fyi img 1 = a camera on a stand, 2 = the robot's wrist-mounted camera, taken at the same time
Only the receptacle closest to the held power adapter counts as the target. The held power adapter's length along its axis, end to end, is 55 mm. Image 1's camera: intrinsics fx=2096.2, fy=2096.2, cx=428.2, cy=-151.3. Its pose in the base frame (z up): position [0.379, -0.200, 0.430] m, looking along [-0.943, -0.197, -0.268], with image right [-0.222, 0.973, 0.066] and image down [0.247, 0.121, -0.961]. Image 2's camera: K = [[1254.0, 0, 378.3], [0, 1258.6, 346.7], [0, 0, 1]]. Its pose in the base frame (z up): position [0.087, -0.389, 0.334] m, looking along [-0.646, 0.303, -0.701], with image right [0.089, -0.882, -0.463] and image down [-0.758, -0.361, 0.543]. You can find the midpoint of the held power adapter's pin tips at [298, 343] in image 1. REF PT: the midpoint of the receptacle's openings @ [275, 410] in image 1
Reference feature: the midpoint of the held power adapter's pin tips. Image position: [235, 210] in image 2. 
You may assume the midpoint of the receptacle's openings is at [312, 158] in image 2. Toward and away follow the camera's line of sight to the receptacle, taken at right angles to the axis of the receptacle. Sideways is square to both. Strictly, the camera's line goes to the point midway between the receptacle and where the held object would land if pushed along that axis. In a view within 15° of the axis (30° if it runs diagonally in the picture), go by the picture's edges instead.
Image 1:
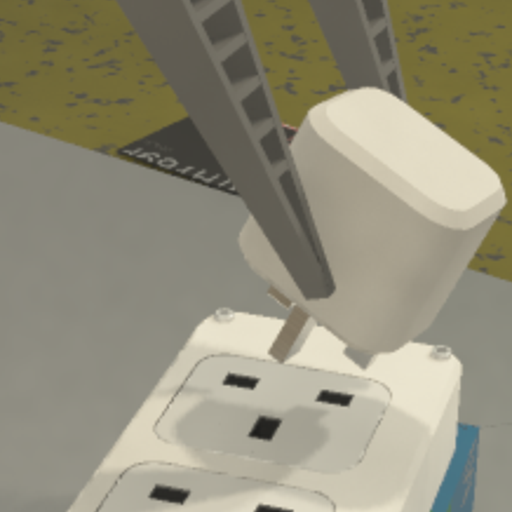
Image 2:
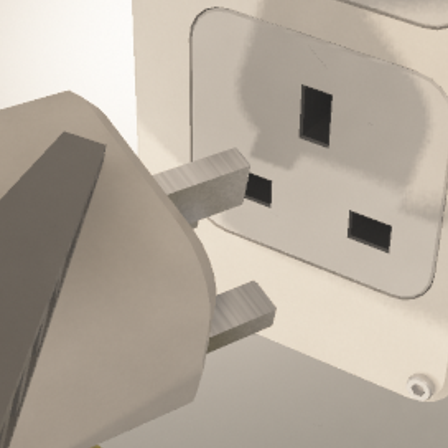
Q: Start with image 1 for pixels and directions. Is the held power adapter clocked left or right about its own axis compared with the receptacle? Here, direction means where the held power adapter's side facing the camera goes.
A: Left
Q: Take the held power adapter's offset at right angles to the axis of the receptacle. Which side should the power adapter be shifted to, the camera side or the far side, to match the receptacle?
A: The camera side, 1.1 mm.
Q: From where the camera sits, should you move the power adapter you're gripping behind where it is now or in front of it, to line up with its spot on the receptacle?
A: In front
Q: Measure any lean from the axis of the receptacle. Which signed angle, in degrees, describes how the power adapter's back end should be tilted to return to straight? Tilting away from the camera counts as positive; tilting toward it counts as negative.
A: +5°
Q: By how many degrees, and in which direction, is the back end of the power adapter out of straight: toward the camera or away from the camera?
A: 5°, toward the camera
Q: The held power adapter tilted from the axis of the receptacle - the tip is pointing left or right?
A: Left
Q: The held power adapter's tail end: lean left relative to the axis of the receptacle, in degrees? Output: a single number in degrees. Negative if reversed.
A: -24
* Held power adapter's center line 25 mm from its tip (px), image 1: [350, 255]
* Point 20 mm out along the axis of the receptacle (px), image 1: [279, 329]
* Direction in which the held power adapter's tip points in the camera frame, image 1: [-0.47, 0.83, 0.30]
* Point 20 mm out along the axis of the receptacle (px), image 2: [244, 219]
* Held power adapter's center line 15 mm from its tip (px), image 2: [147, 242]
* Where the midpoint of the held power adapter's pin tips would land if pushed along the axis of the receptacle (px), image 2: [290, 162]
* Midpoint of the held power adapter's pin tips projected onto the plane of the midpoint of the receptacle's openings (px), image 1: [295, 408]
